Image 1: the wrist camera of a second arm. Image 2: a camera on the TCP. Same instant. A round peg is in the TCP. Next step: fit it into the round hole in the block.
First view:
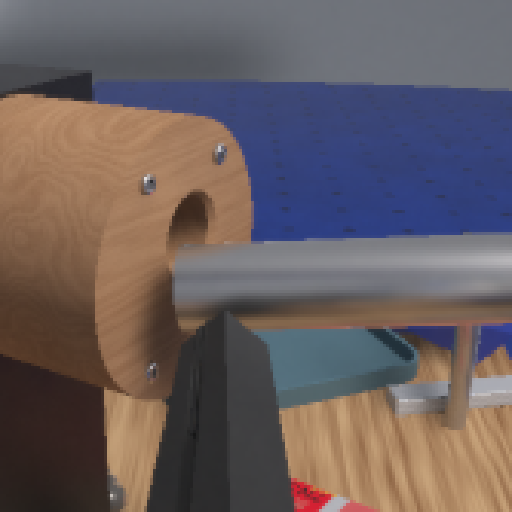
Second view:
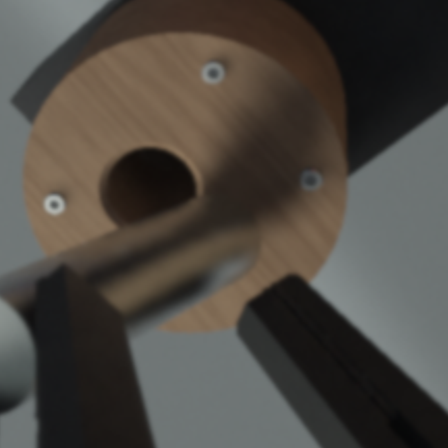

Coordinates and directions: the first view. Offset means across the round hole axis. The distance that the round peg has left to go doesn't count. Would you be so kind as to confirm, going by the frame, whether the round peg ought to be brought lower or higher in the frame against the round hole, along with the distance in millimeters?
Higher, 13.0 mm
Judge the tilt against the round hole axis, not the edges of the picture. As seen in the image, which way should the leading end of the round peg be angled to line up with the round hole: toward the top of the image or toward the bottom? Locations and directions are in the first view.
top
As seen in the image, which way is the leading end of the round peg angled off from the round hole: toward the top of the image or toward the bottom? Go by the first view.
bottom
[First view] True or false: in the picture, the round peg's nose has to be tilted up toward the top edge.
True
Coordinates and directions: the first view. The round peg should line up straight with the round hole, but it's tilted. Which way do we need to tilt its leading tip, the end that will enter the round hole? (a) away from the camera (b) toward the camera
a
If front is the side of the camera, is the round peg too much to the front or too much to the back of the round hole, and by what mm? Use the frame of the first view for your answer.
Too much to the front, 12.2 mm.
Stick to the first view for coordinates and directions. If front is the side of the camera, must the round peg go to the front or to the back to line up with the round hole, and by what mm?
To the back, 12.2 mm.
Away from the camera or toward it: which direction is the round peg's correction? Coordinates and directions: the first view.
Away from the camera.
